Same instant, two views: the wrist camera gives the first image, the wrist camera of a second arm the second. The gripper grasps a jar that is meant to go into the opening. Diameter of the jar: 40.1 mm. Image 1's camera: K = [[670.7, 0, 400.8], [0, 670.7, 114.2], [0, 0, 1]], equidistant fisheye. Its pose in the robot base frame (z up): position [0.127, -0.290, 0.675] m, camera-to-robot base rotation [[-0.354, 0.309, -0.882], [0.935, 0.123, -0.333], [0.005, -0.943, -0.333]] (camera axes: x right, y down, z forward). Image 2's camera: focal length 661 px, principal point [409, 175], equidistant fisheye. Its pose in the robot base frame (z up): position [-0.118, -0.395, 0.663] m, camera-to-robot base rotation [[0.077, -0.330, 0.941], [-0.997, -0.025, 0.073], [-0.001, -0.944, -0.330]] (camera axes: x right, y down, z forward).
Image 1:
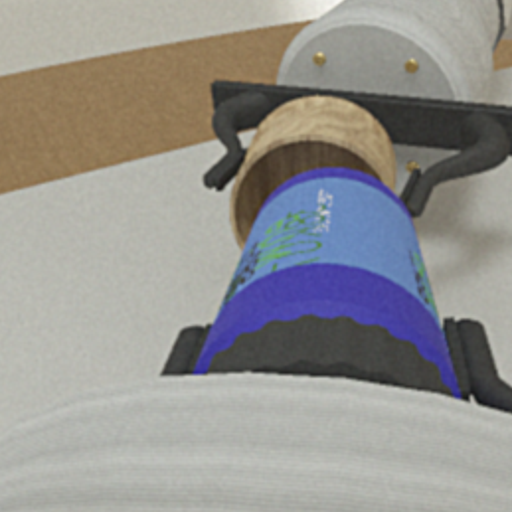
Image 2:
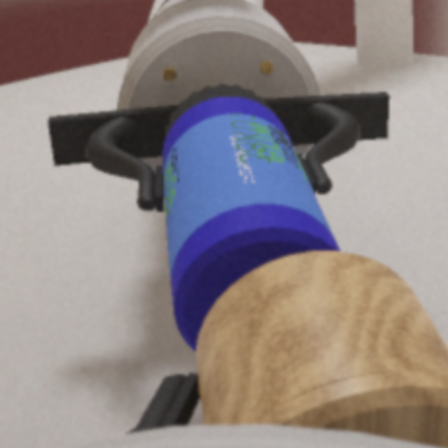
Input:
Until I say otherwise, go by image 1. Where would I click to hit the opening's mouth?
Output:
[312, 215]

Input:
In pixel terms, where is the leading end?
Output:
[334, 244]

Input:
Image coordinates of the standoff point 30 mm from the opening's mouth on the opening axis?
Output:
[303, 266]

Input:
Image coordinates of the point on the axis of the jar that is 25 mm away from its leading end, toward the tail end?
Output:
[331, 286]

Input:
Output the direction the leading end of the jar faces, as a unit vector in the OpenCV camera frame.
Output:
[-0.07, -0.17, 0.98]

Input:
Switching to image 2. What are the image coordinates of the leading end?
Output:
[266, 310]

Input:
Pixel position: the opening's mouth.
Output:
[313, 352]

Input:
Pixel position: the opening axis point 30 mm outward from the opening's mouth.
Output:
[286, 272]

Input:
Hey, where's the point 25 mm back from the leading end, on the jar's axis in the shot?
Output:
[249, 246]

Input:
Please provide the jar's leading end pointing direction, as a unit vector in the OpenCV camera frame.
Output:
[0.34, 0.47, -0.82]

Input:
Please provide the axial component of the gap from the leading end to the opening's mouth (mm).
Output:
16.9

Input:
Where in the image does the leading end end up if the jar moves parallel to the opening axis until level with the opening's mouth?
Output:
[280, 360]

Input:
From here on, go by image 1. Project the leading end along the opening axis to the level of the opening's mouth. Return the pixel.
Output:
[337, 218]

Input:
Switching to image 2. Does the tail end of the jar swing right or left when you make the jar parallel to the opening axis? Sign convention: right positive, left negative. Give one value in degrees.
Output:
0

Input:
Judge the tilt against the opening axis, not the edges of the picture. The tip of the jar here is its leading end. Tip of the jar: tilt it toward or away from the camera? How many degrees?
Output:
Toward, 4°

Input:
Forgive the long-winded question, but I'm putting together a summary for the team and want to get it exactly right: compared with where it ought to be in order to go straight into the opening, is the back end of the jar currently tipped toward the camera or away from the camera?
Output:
Toward
